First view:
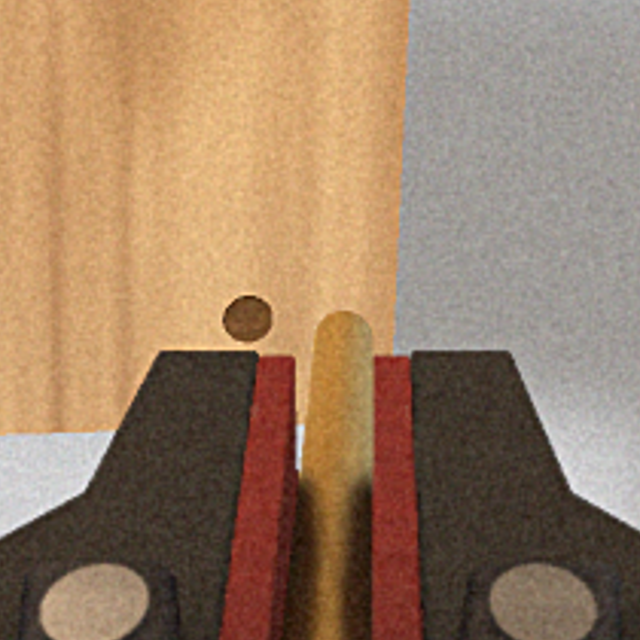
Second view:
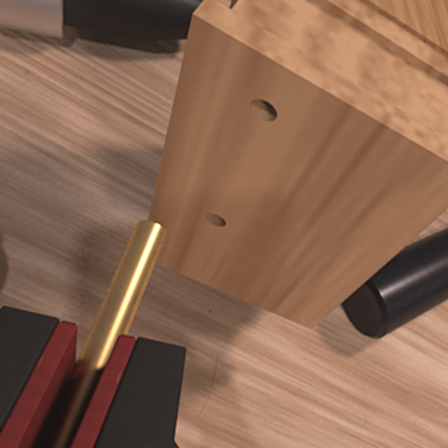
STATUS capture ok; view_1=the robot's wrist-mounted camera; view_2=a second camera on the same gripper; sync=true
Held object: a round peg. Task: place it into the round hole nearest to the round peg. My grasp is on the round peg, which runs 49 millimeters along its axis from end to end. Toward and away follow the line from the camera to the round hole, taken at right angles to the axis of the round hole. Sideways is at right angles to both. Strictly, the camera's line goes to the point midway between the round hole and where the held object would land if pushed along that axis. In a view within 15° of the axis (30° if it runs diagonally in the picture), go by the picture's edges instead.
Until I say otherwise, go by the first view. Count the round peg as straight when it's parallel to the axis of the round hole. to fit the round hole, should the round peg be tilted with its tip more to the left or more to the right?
left
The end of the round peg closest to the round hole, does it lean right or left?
It leans right.
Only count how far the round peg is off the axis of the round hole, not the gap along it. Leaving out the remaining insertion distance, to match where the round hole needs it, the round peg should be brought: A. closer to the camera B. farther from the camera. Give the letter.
B
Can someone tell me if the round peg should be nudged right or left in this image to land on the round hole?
It should be nudged left.
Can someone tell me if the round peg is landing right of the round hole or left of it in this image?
It's landing right of it.
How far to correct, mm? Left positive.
8.3 mm
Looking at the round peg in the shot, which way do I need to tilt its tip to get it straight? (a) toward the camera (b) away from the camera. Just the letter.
a
